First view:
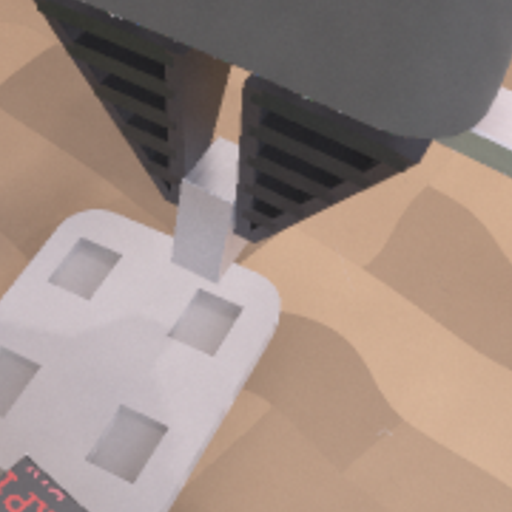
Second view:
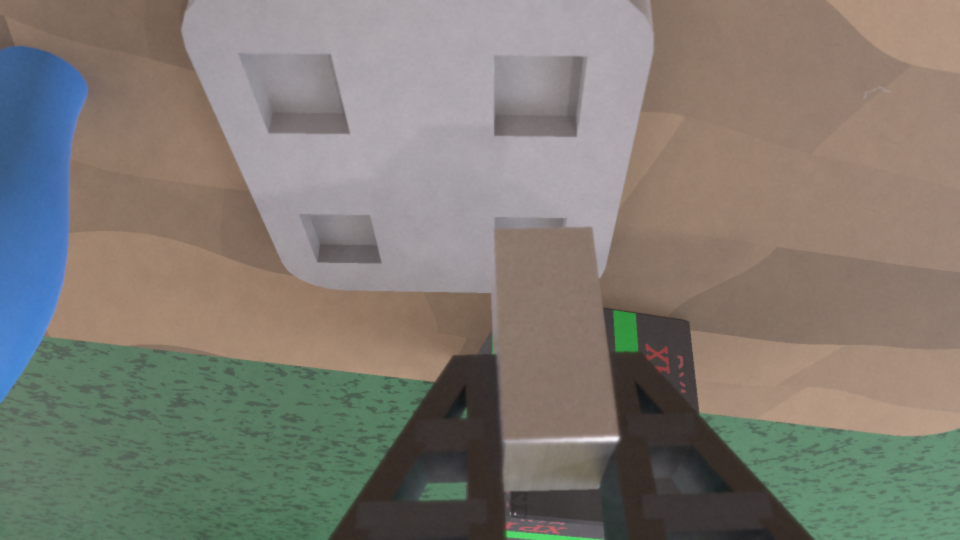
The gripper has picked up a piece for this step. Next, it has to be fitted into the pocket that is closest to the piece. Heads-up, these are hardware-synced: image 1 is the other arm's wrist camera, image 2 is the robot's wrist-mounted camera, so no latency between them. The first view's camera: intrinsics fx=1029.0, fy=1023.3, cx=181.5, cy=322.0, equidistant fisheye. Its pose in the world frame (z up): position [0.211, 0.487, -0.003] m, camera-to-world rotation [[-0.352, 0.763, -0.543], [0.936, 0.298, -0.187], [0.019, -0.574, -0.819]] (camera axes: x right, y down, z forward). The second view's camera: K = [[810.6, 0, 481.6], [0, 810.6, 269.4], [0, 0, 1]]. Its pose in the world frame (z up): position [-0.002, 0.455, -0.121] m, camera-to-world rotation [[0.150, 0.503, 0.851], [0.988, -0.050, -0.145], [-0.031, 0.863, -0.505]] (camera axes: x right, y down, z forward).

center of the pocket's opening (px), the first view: (205, 321)
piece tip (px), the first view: (210, 250)
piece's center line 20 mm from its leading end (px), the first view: (222, 185)
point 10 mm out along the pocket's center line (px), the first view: (207, 295)
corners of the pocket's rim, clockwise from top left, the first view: (198, 287), (244, 307), (213, 356), (166, 335)
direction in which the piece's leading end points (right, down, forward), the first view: [-0.09, 0.58, 0.81]
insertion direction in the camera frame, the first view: [-0.02, 0.57, 0.82]
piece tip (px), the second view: (538, 263)
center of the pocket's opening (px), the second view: (537, 98)
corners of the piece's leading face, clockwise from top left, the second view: (493, 227), (592, 225), (577, 294), (491, 296)
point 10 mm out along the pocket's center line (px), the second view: (537, 157)
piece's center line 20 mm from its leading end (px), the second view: (551, 422)
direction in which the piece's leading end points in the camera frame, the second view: [-0.03, -0.84, 0.55]
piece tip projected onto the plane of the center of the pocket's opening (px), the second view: (537, 98)
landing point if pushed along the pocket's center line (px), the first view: (206, 321)

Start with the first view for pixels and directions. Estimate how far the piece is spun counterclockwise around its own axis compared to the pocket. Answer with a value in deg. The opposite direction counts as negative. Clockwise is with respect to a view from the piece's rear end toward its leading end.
-2

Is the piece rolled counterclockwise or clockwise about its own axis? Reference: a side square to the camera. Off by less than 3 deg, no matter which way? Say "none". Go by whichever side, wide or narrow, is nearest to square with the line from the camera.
clockwise

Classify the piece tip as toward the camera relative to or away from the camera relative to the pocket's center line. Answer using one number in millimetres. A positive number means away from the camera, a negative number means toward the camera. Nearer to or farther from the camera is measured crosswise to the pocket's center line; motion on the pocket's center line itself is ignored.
0.1

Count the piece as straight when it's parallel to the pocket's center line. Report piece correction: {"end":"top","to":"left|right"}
{"end":"top","to":"left"}

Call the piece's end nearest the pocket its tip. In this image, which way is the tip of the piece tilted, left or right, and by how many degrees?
Left, 4 degrees

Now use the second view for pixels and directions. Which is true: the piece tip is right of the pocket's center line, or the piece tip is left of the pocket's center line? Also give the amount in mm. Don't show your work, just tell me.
0.0 mm
